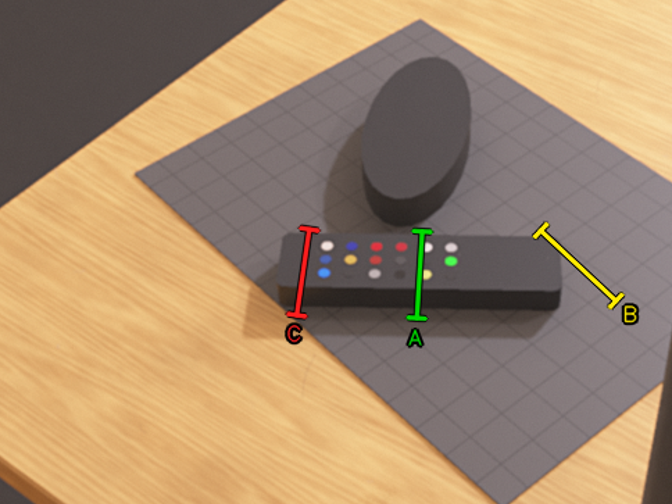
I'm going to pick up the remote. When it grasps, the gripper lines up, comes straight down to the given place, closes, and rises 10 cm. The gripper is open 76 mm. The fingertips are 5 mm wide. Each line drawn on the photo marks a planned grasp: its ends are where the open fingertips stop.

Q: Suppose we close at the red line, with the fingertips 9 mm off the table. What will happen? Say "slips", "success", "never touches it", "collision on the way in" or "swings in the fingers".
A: success
